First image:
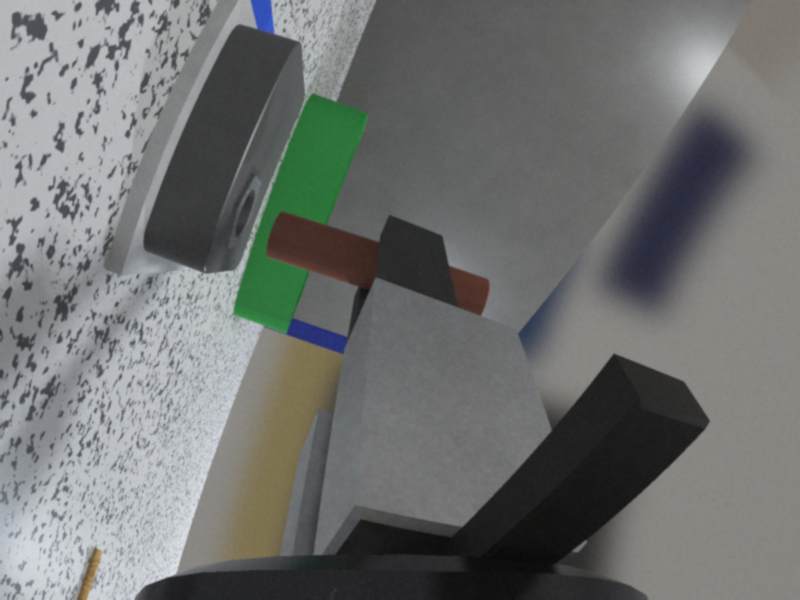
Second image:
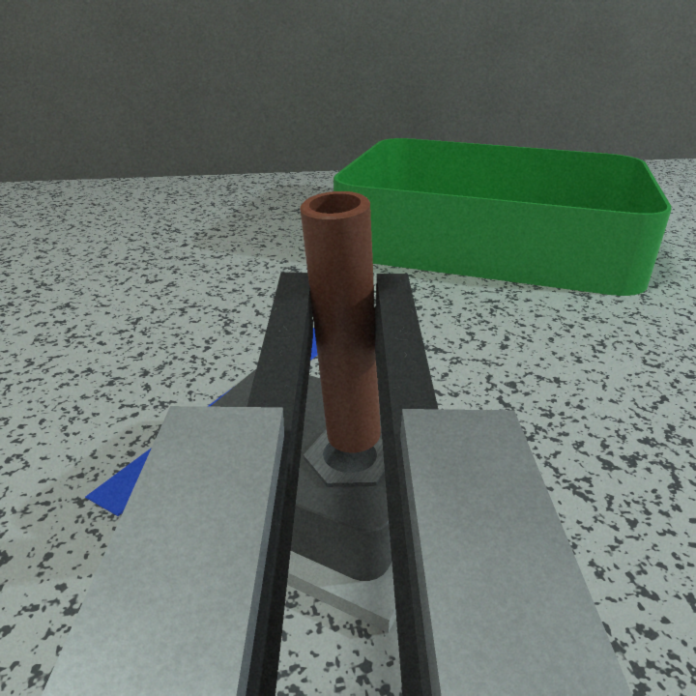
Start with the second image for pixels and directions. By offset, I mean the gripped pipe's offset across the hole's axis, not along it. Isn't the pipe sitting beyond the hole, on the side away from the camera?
No
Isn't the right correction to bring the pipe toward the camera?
No
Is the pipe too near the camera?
Yes
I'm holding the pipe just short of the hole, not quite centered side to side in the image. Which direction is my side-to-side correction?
Leftward.
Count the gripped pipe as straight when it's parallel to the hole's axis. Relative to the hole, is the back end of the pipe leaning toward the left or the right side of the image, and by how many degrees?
Toward the left side, 4 degrees
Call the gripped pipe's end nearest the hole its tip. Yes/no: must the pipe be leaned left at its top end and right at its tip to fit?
no
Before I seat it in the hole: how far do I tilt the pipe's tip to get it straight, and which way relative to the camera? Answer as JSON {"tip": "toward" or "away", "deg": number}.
{"tip": "toward", "deg": 5}
